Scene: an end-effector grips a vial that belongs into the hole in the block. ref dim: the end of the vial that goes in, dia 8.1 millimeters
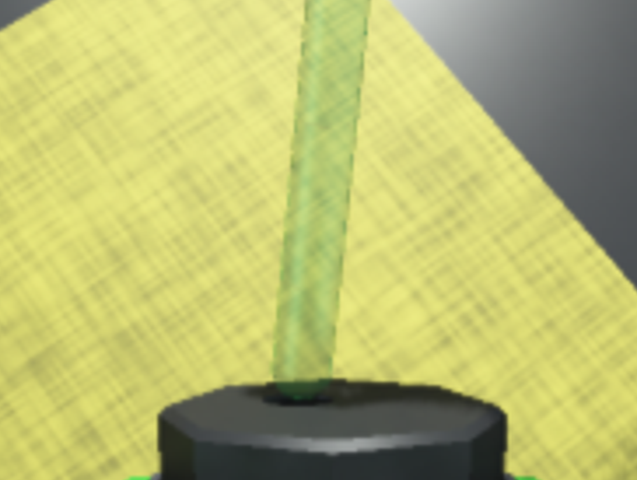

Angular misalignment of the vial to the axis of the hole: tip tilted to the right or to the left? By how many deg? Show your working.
Tip at (298, 398)
50 mm back along its center line: (336, 14)
If it were straight, that would be at (297, 14)
The difference has a component of 39.2 px to the right
At about 7.83 px/mm, that's 39.2 / 7.83 = 5.0 mm
Its tail end leans asin(5.0 / 50) = 6° that way, so its tip points to the left
So: 6 degrees left

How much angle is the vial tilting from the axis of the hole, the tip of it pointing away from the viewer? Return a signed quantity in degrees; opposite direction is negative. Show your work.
If it were straight, the vial would be seen about 80° from end-on
It's seen about 78° from end-on
Its tail end leans 80 - 78 = 2° toward the viewer, so its tip points away from the viewer
So: 2
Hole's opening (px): (298, 399)
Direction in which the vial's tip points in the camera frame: [-0.10, 0.98, 0.19]
